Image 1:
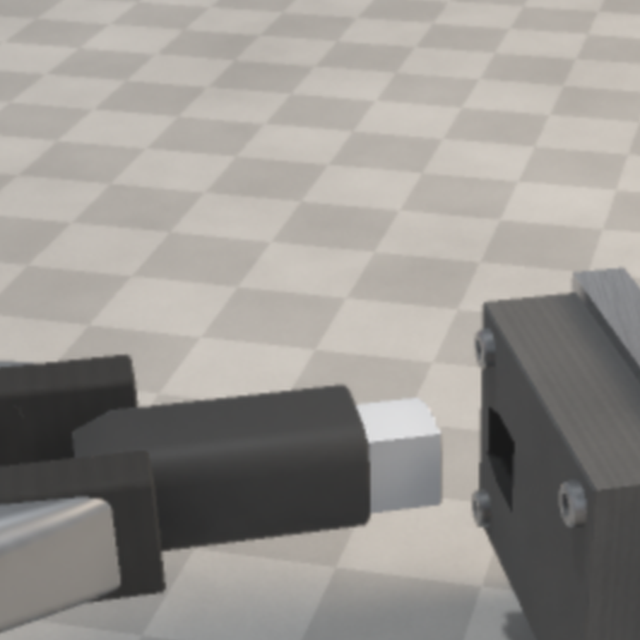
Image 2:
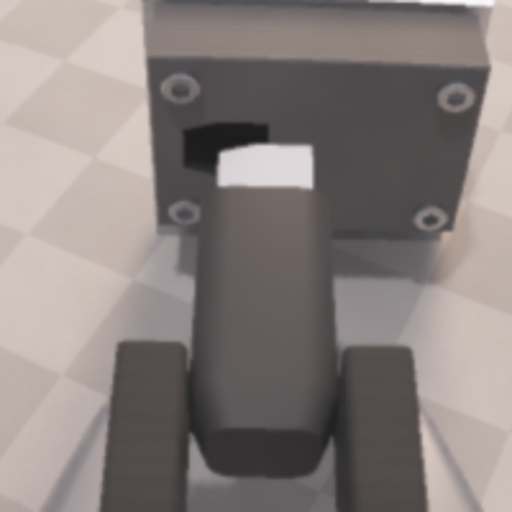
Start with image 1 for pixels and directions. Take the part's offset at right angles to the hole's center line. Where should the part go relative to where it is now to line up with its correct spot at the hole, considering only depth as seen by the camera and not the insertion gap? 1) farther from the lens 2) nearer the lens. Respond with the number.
1
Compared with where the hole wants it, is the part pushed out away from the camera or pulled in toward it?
Pulled in
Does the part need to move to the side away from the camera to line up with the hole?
Yes
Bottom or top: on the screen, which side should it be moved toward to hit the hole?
bottom
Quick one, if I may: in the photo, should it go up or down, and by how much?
Down, 2.6 mm
